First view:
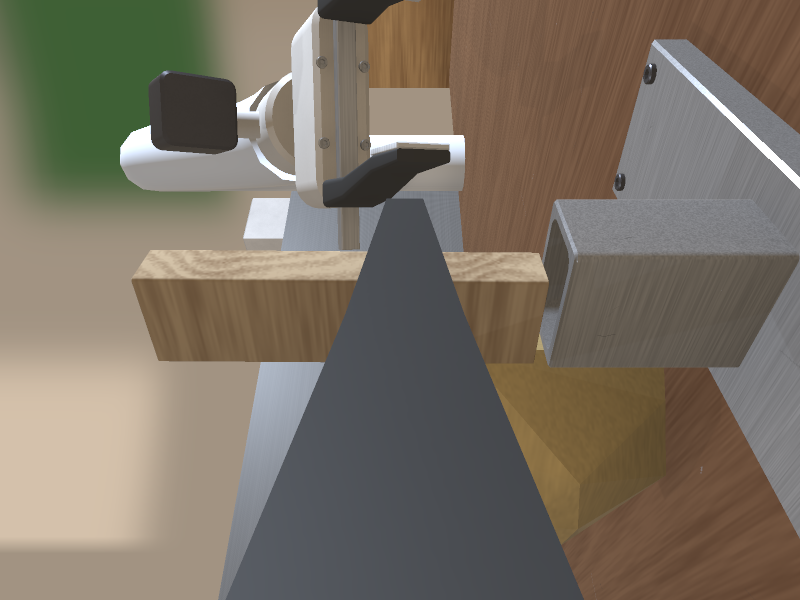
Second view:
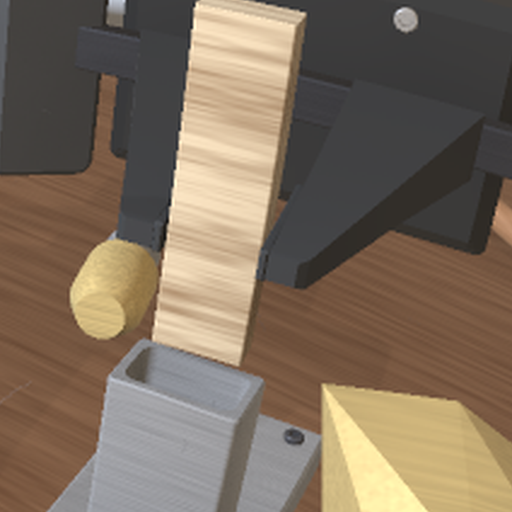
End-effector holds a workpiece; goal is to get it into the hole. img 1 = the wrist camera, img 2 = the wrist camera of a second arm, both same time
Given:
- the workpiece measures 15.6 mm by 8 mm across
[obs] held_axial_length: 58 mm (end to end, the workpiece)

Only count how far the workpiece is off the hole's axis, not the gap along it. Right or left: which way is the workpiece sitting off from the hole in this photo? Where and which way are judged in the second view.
right
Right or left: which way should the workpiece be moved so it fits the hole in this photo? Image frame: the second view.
left
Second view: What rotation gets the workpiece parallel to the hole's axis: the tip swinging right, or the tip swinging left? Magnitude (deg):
Left, 1°
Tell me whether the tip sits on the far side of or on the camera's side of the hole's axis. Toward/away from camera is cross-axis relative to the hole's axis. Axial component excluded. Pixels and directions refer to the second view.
Far side
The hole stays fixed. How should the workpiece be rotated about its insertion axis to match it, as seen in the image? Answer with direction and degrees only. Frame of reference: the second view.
clockwise 4 degrees
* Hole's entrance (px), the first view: [551, 285]
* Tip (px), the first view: [536, 309]
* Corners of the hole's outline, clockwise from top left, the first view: [554, 212], [570, 258], [548, 354], [535, 306]
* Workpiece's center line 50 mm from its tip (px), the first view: [205, 306]
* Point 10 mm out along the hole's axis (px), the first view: [488, 285]
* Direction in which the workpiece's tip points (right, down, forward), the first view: [1.00, 0.01, 0.01]
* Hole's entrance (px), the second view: [188, 377]
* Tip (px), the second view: [202, 343]
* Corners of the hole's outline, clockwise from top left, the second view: [147, 344], [254, 380], [231, 414], [120, 375]
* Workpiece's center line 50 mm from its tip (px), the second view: [245, 56]
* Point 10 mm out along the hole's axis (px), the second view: [197, 325]
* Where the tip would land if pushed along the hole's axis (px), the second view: [198, 361]
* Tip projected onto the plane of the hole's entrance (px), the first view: [559, 309]
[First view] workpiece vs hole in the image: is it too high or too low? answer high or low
low
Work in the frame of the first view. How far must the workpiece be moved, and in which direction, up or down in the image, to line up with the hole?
3.7 mm up
